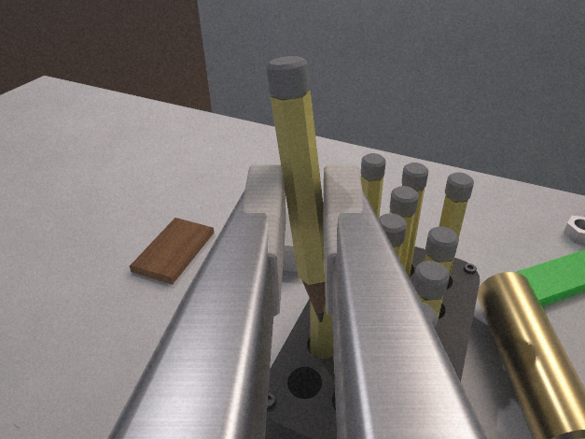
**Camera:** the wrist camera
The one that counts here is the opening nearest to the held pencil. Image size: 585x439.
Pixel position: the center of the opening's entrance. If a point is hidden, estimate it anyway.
[304, 382]
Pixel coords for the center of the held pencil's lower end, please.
[320, 321]
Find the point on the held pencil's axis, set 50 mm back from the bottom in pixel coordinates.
[303, 187]
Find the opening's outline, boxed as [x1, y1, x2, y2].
[287, 366, 322, 398]
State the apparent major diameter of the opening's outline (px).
35 px
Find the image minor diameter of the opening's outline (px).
32 px
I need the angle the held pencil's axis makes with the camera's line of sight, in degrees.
46°
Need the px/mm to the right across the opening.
2.6
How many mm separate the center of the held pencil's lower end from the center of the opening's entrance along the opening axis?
39 mm
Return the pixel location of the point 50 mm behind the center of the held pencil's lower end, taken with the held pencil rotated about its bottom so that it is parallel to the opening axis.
[323, 200]
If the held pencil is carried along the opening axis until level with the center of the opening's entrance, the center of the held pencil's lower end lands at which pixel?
[319, 388]
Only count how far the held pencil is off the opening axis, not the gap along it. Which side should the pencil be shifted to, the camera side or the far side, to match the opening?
The far side, 2 mm.
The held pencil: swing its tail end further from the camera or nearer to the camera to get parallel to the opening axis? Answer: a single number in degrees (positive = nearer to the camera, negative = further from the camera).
+8
